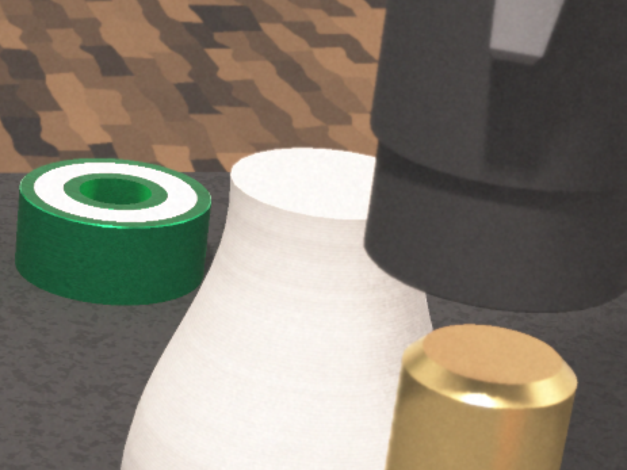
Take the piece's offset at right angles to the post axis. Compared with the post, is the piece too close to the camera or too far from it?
Too close

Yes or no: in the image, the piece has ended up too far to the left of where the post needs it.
Yes

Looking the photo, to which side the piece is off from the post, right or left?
Left

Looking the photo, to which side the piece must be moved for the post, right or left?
Right
